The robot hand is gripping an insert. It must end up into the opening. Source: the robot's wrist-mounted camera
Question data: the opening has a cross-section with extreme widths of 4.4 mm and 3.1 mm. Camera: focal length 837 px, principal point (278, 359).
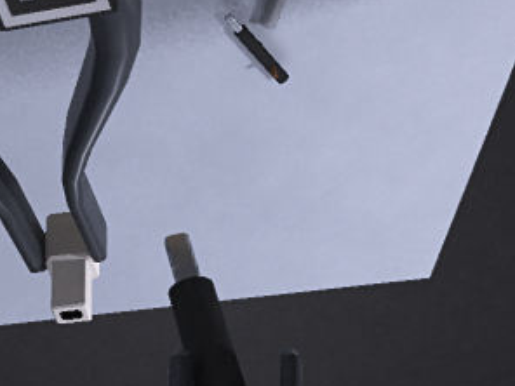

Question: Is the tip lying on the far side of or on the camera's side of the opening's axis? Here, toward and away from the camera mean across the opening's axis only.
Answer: camera's side
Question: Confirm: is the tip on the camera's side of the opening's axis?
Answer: yes
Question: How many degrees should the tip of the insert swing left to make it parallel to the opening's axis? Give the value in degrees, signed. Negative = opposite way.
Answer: -9.3
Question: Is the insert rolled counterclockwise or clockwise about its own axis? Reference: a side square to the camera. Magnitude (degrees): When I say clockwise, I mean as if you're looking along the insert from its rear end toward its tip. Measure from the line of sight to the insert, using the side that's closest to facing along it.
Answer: Hard to tell from this view: probably between 13.0° clockwise and 19.0° counterclockwise. A closer look or another angle would help.
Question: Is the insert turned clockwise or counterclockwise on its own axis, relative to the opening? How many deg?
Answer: Can't tell exactly from this view: probably between 19.0° clockwise and 13.0° counterclockwise. I'd look again from closer, or from another side.
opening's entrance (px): (71, 315)
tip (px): (176, 239)
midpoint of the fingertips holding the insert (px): (237, 363)
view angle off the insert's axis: 48.8°
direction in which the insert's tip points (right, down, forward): [-0.28, -0.81, 0.52]
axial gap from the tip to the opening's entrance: 0.0092 m
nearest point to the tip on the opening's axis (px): (70, 353)
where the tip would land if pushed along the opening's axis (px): (173, 198)
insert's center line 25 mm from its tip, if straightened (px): (185, 366)
